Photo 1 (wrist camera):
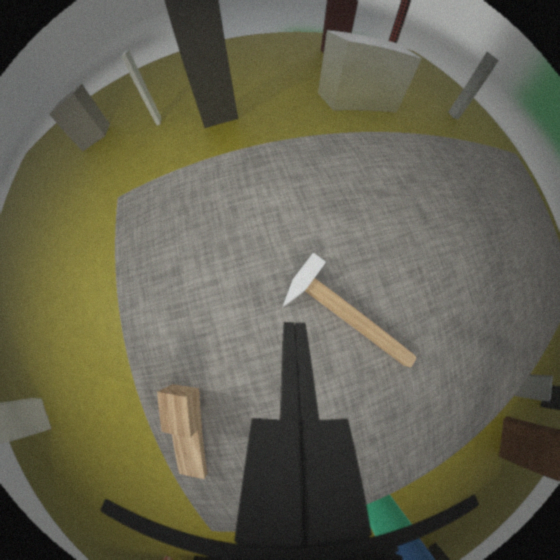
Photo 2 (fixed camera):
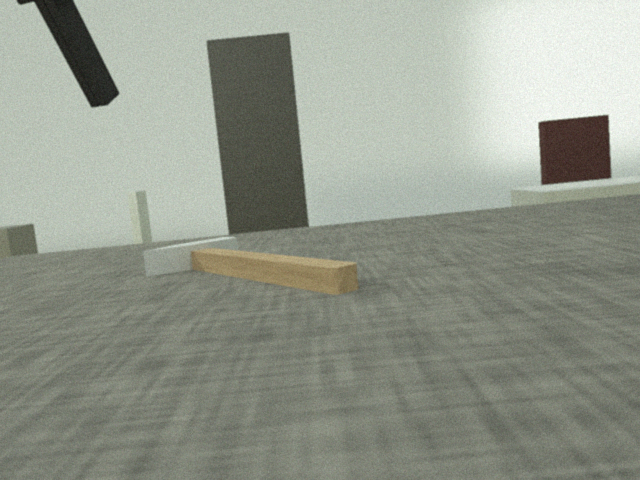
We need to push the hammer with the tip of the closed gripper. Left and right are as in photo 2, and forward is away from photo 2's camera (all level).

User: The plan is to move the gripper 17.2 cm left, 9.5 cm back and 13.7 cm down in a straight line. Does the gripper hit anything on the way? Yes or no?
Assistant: Yes
